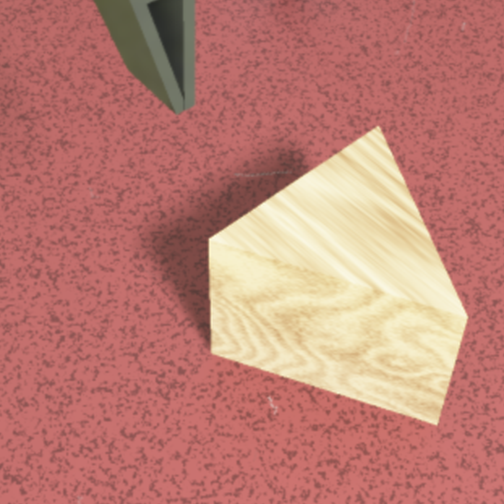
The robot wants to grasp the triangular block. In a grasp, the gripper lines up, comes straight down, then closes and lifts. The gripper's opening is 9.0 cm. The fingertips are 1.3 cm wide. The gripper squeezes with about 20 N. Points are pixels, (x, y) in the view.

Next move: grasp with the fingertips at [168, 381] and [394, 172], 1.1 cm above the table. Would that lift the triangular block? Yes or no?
Yes
